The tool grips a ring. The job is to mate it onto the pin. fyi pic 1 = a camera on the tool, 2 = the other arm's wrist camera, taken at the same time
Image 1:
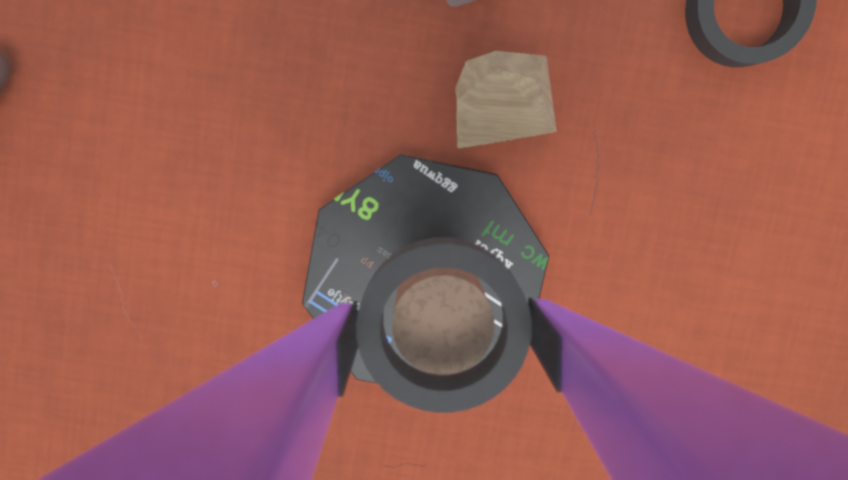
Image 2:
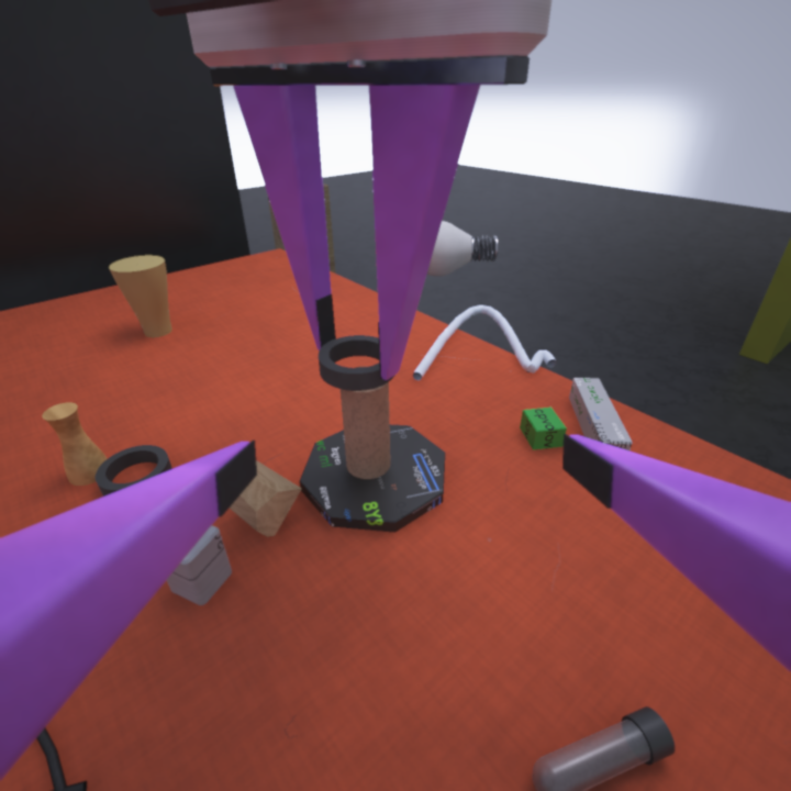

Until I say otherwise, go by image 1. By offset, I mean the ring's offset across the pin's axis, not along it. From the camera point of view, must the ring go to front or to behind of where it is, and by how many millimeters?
To behind, 3.7 mm
